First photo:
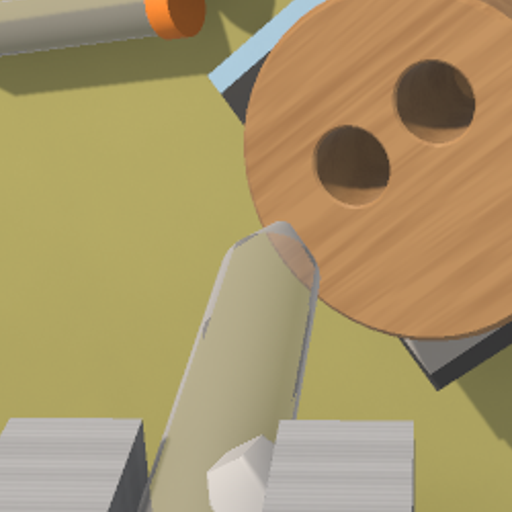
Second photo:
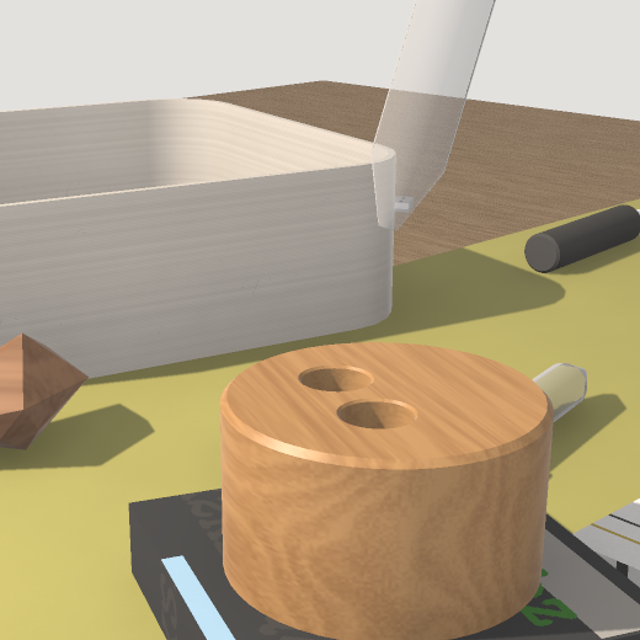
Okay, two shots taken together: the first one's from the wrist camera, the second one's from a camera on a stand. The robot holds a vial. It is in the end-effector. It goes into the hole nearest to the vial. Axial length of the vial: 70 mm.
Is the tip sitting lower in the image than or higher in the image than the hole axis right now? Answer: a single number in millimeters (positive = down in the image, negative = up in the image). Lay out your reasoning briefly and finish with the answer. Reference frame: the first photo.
Tip at (281, 231), hole at (351, 167)
Gap along the axis ≈ 31.8 mm
Pushed straight in, it lands at (369, 169)
Its miss has a component of 0.6 px down in the image
Scale that way ≈ 5.99 px/mm
Offset = 0.6 / 5.99 = 0.1 mm
So: 0.1
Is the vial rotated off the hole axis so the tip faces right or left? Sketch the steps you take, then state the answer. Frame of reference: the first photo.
Tip at (281, 231)
30 mm back along its center line: (246, 370)
If it were straight, that would be at (159, 316)
The difference has a component of 76.5 px right
At about 8.19 px/mm, that's 76.5 / 8.19 = 9.3 mm
Its tail end leans asin(9.3 / 30) = 18° that way, so its tip points left
So: left
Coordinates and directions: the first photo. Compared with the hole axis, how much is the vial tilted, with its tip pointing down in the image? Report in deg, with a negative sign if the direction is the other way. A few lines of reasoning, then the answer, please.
Tip at (281, 231)
30 mm back along its center line: (246, 370)
If it were straight, that would be at (159, 316)
The difference has a component of 49.1 px down in the image
At about 8.71 px/mm, that's 49.1 / 8.71 = 5.6 mm
Its tail end leans asin(5.6 / 30) = 11° that way, so its tip points up in the image
So: -11
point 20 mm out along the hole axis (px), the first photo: (298, 202)
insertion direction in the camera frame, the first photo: [0.35, -0.14, 0.93]
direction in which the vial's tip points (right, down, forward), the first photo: [0.03, -0.33, 0.94]
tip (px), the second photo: (387, 228)
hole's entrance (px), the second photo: (377, 413)
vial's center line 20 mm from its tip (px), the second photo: (422, 110)
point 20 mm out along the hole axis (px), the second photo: (380, 301)
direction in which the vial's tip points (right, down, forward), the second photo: [-0.28, 0.96, 0.10]
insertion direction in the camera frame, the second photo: [0.00, 0.94, 0.33]
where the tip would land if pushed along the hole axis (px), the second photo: (382, 406)
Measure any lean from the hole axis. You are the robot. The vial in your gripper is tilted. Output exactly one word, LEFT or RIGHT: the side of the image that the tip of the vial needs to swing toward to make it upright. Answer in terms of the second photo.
RIGHT
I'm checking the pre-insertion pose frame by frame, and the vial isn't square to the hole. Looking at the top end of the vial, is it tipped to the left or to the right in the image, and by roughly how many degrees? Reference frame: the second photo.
To the right, about 15°
